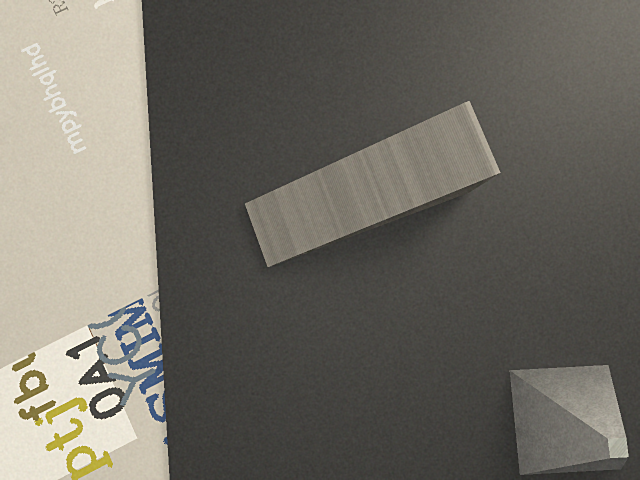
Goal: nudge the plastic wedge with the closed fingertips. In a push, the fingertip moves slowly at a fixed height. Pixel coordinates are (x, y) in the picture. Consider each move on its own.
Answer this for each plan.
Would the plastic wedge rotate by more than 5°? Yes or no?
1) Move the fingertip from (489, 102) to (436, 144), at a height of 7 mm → No
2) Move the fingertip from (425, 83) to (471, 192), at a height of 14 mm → Yes
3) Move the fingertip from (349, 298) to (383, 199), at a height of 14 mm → Yes
